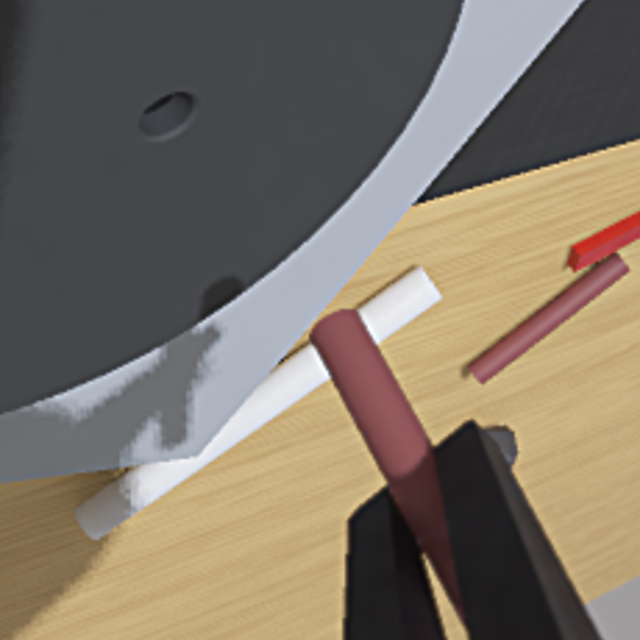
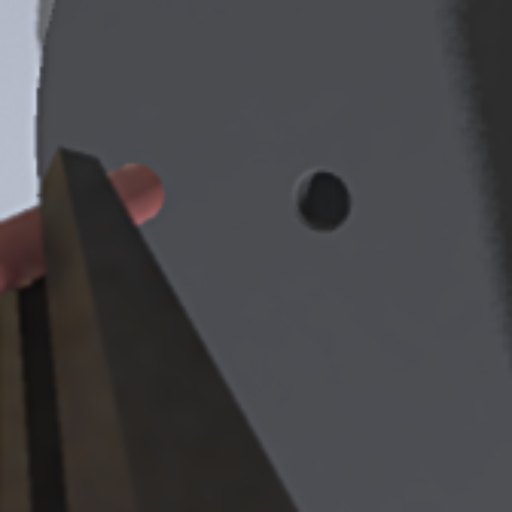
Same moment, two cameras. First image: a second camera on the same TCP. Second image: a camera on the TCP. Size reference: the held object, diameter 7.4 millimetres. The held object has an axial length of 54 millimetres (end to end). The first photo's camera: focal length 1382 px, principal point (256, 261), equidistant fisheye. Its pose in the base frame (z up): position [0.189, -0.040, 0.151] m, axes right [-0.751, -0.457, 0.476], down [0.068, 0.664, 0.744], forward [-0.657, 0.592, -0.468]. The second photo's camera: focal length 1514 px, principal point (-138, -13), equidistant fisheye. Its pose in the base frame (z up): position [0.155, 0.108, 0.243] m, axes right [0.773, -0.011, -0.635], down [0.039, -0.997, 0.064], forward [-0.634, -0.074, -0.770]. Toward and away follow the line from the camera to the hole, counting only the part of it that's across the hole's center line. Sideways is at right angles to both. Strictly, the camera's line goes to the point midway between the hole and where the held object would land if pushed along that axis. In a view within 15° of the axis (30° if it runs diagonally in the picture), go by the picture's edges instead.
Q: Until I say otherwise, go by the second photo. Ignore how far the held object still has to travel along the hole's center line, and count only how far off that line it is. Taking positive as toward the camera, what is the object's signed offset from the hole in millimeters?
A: -7.9 mm
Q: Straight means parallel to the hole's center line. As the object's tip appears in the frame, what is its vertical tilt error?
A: Tip tilted up
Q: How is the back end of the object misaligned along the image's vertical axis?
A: Tilted down
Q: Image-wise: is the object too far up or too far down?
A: Too far up
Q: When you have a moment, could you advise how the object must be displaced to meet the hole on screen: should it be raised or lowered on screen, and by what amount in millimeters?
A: Lowered, 10.7 mm
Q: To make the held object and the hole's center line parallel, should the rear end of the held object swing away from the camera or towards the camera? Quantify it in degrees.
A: Away, 6°
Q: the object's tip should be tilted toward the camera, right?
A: yes
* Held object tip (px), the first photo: (334, 326)
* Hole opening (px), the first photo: (168, 117)
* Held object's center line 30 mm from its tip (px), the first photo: (438, 516)
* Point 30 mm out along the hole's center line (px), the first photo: (276, 285)
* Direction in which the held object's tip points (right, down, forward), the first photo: [-0.39, -0.75, 0.54]
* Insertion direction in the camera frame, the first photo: [-0.48, -0.74, 0.47]
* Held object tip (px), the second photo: (137, 192)
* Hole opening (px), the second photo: (321, 200)
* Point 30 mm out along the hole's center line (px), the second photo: (230, 244)
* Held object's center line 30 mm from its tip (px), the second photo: (29, 244)
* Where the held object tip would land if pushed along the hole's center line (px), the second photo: (247, 151)
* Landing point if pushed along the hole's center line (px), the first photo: (217, 147)
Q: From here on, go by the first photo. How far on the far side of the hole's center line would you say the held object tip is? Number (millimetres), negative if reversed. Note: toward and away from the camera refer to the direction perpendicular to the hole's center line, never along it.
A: 12.9
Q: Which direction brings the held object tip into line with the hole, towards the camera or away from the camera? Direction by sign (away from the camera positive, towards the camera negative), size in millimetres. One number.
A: -12.9
